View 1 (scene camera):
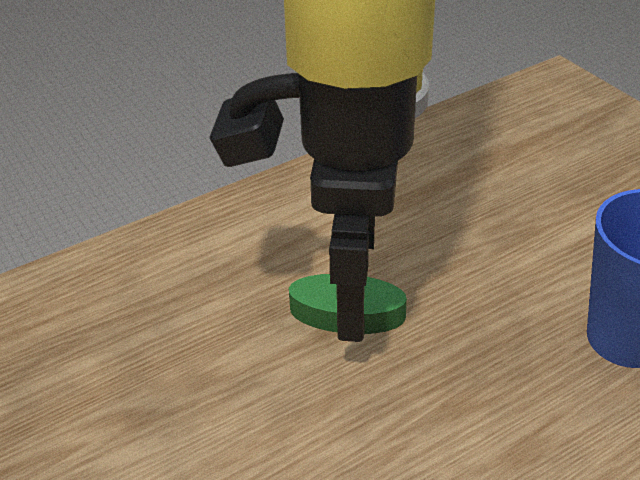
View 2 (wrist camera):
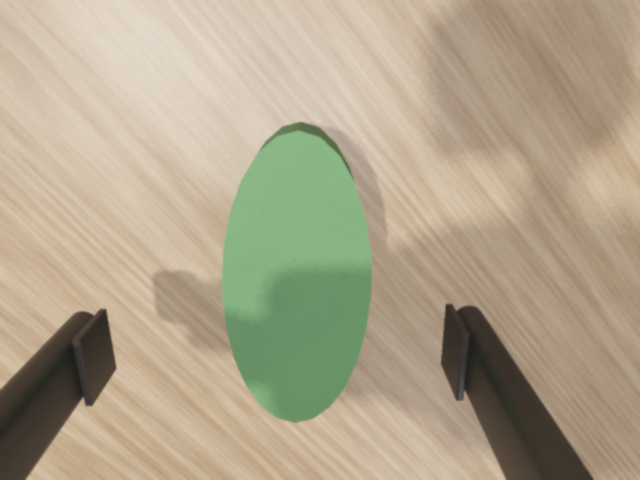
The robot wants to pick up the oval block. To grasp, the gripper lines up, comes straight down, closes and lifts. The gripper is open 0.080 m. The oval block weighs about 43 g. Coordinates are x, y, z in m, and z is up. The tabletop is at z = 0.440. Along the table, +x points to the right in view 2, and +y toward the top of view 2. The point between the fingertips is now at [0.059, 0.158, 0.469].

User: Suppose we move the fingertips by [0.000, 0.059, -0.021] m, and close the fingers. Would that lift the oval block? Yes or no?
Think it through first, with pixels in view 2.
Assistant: Open fingertips: [111, 81] and [441, 77]
Their height above the table: 0.008 m
Way in: clear.
Between the pads: nothing. They close 0.002 m to the side of it.
Answer: No

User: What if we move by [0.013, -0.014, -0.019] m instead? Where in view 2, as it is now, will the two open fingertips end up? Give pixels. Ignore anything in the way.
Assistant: [191, 345] and [467, 340]

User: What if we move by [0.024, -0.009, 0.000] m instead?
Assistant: [212, 370] and [533, 365]
